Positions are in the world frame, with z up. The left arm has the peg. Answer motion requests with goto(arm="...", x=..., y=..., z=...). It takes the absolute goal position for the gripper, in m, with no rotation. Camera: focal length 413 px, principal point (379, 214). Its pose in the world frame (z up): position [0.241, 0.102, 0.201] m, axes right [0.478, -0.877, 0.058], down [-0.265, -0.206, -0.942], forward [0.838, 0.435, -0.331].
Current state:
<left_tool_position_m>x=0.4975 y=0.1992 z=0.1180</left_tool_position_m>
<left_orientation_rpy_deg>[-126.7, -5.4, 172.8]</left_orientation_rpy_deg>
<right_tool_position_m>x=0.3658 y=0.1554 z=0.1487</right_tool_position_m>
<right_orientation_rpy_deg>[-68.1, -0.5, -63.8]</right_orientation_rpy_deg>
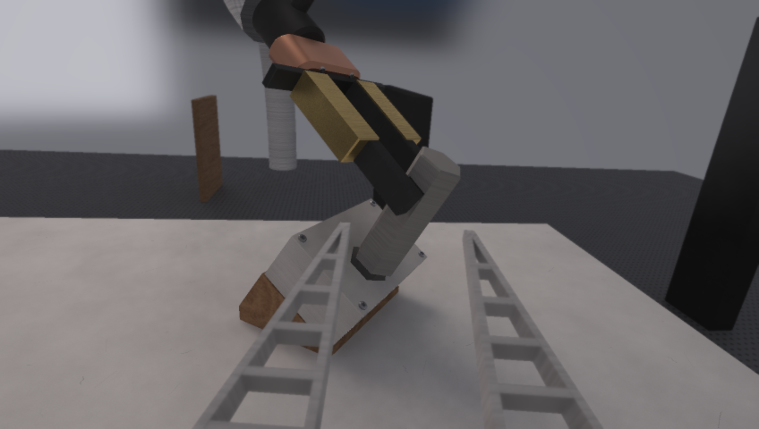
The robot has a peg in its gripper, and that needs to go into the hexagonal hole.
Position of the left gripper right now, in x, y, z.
x=0.4975 y=0.1992 z=0.1180
